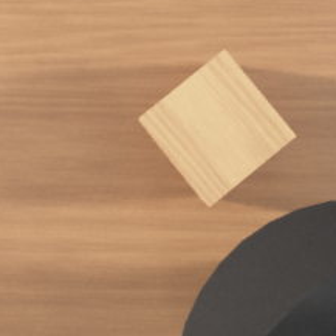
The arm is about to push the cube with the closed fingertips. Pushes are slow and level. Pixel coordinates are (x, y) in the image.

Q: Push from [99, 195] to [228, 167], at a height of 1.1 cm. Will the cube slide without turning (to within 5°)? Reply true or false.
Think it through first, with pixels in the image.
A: In the image, it goes mostly right.
The center of mass is at [211, 128].
The push's line passes below the center of mass.
Pushing right, below the center of mass, turns it counterclockwise.
Answer: false
